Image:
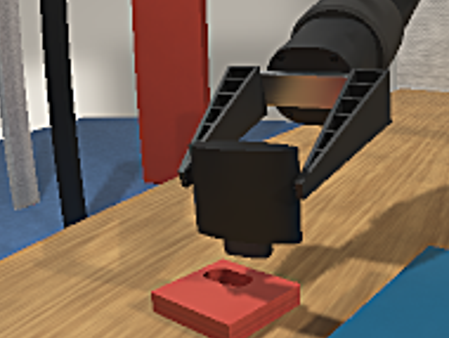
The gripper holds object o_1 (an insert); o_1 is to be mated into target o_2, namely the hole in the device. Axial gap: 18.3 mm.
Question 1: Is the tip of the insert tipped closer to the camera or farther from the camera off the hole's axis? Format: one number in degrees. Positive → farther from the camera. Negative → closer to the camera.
2

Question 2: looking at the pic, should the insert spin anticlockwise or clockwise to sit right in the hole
clockwise

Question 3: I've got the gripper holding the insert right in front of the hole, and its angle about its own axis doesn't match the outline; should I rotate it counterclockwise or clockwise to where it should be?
Rotate it 15° clockwise.

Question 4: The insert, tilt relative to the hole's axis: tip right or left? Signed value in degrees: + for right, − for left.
2

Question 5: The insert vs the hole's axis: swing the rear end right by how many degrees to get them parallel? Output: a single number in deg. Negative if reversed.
2

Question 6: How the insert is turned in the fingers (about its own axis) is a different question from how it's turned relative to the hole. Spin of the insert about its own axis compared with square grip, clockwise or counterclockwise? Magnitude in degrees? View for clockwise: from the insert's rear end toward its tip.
0°

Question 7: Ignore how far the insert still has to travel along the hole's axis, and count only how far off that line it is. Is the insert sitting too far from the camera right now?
No

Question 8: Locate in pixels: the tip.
[248, 252]

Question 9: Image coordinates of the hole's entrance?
[227, 277]

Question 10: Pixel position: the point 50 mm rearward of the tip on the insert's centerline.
[241, 156]

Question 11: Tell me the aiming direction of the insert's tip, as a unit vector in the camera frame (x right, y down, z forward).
[0.05, 0.89, 0.45]

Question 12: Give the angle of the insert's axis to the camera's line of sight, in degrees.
66°

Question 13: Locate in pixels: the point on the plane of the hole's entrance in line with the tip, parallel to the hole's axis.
[250, 285]

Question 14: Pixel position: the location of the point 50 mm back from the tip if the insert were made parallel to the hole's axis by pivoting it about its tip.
[245, 155]
